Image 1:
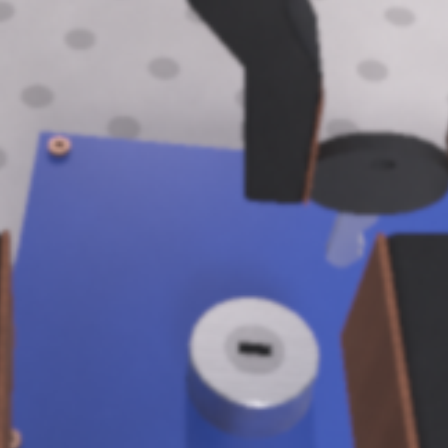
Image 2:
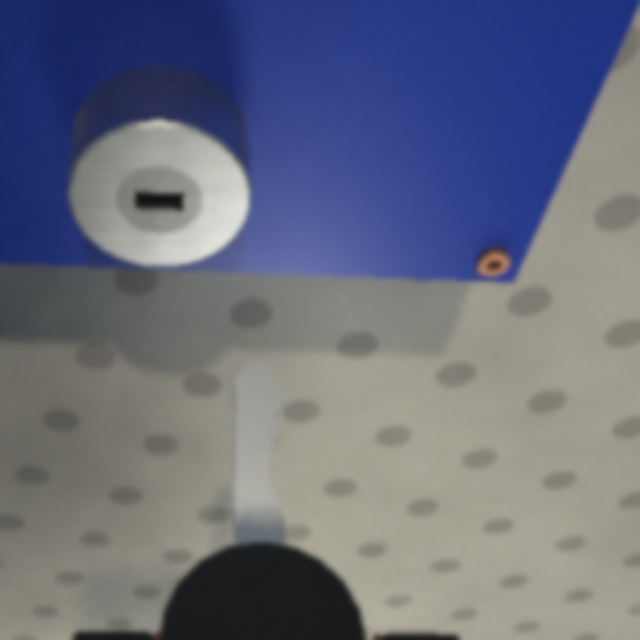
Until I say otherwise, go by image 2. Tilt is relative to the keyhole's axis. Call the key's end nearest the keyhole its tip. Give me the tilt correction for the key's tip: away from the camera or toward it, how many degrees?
Away from the camera, 16°
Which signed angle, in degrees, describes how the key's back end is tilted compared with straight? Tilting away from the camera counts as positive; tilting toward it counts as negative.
+16°
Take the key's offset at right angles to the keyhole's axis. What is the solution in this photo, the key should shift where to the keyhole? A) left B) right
A
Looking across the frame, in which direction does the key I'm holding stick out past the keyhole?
To the right.
